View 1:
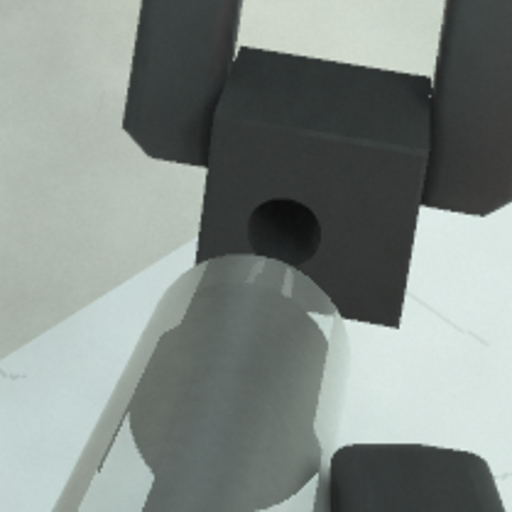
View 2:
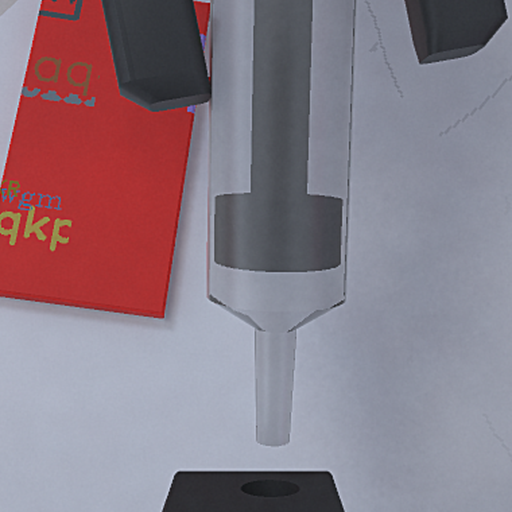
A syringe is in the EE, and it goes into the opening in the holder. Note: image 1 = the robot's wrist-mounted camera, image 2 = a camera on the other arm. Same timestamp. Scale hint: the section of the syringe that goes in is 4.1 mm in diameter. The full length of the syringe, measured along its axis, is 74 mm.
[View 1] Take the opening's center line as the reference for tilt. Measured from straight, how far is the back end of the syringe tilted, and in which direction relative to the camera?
8°, toward the camera

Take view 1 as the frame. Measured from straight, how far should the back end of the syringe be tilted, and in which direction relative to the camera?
8°, away from the camera

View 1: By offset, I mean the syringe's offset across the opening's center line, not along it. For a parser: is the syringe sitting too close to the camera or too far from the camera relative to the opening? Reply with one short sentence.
It is too far from the camera.

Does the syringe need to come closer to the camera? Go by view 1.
Yes.

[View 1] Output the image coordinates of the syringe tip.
(271, 279)

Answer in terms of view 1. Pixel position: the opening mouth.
(283, 232)

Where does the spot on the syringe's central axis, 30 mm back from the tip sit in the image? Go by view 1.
(212, 465)

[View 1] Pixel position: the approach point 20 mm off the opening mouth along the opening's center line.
(252, 372)

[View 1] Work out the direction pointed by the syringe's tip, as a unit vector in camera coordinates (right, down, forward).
[0.18, -0.09, 0.98]

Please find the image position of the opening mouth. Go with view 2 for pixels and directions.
(270, 488)

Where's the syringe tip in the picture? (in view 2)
(272, 440)

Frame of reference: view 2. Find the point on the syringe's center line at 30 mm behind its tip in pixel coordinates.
(280, 128)

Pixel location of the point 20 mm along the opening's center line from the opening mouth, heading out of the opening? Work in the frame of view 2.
(270, 277)

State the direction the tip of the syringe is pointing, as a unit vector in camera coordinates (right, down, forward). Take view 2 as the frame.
[-0.02, 0.99, 0.14]

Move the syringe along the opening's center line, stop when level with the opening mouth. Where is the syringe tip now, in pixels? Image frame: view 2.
(272, 482)

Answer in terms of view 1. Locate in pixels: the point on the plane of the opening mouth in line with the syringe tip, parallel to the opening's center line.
(277, 253)
